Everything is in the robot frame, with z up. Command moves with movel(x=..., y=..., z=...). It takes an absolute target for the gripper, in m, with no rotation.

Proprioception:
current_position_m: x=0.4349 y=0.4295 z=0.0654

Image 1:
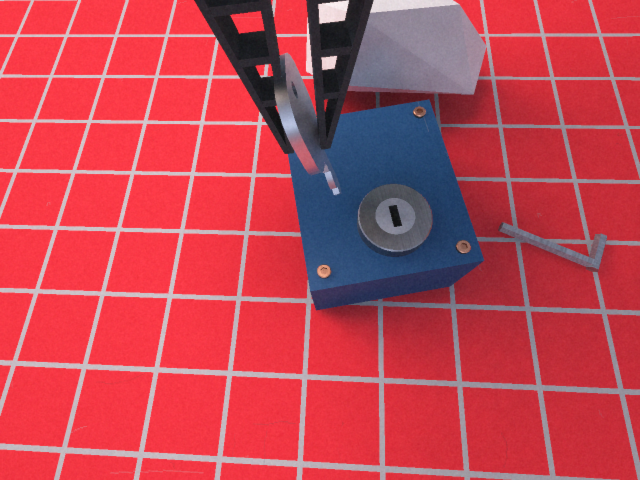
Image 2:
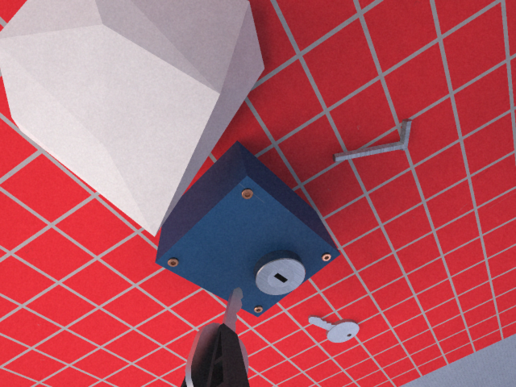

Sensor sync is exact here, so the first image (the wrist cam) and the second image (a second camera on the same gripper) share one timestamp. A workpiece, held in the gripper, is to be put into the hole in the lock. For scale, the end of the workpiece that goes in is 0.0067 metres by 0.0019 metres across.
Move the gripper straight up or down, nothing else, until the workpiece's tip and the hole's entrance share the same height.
movel(x=0.4349, y=0.4295, z=0.0648)
